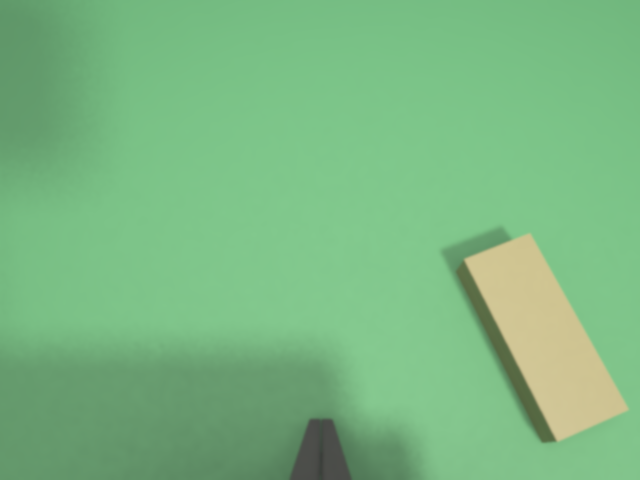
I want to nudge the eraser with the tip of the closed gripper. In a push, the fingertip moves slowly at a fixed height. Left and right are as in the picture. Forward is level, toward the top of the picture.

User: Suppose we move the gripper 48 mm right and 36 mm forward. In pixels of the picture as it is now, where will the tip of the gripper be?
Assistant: (497, 286)

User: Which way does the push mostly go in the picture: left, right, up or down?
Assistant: right

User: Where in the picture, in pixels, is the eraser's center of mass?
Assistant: (535, 335)

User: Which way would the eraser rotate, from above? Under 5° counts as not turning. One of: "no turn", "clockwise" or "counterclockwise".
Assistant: clockwise
